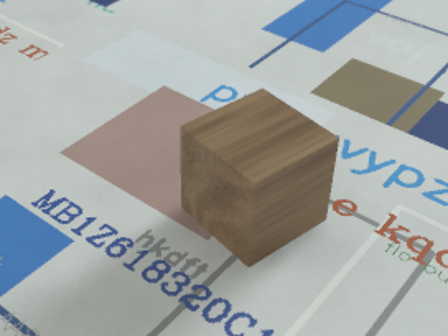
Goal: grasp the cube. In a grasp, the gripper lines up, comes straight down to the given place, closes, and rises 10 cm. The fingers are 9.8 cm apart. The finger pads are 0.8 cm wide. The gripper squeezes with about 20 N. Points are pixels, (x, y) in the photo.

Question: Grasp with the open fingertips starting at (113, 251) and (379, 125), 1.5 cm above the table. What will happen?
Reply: It's held firmly, and lifts cleanly.
